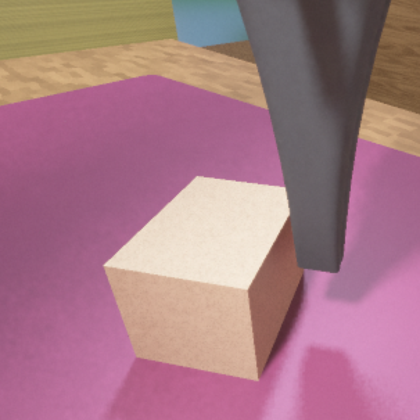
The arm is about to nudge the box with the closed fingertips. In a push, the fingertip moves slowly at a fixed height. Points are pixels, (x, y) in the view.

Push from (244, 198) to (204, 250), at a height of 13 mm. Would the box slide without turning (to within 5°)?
No.
